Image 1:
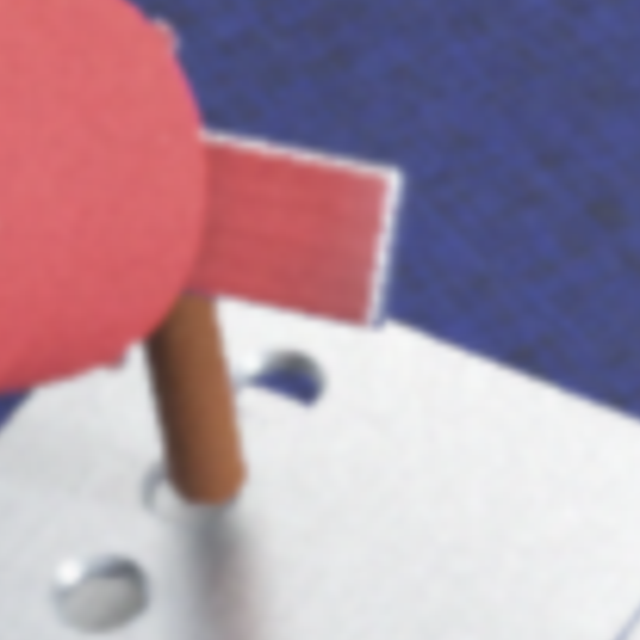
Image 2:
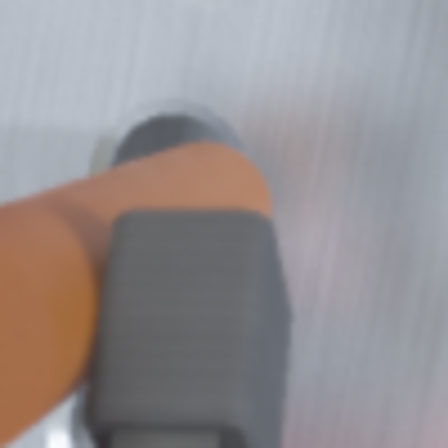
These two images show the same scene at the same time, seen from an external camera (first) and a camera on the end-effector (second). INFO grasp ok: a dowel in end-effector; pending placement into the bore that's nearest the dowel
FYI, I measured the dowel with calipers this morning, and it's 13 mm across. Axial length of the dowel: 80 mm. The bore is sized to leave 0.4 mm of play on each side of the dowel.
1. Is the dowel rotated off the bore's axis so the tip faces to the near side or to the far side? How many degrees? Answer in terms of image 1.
Near side, 1°

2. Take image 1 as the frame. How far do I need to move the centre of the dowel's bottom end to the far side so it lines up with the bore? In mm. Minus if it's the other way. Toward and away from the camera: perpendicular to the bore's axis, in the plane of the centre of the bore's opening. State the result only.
4

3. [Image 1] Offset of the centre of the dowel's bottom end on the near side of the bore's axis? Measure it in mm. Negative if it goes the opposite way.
4

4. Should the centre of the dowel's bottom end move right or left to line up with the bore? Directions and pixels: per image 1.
Left

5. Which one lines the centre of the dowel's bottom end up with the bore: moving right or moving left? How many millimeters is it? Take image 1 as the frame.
Left, 3 mm
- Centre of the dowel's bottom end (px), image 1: (208, 476)
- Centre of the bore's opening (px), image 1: (190, 486)
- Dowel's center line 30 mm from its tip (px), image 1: (182, 340)
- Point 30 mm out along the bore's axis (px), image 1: (166, 354)
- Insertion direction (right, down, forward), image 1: [0.03, 0.53, 0.85]
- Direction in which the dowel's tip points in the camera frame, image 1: [0.04, 0.54, 0.84]
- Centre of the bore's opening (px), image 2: (169, 183)
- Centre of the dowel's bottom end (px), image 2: (205, 209)
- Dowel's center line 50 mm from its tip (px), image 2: (76, 277)
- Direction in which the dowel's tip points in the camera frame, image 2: [0.00, -0.06, 1.00]
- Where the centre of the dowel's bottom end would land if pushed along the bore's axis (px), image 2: (215, 203)
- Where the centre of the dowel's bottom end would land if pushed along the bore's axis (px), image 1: (212, 501)
